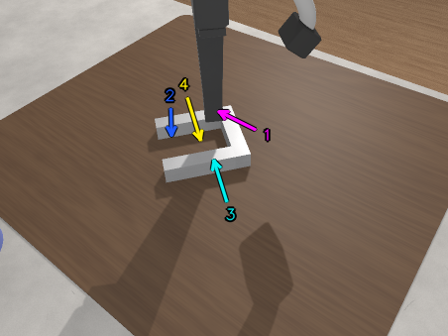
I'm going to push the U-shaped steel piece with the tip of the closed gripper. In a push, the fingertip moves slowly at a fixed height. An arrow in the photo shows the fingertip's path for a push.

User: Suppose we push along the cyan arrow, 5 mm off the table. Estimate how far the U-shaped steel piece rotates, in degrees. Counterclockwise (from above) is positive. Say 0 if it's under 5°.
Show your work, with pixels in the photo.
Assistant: The push goes from (226, 201) to (214, 160).
In the photo, it goes mostly up.
The center of mass is at (207, 140).
The push's line passes through the center of mass.
Pushing up, through the center of mass, slides it with almost no turn.
Answer: 0
